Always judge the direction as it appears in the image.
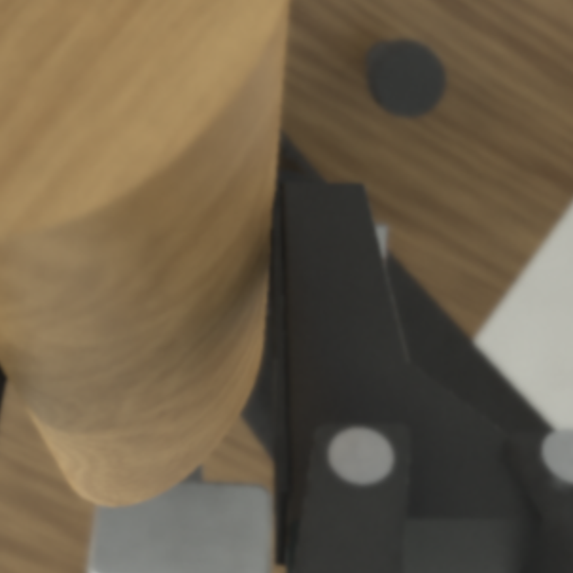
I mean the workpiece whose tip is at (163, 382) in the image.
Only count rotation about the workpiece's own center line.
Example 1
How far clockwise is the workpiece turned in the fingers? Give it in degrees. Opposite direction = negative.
32
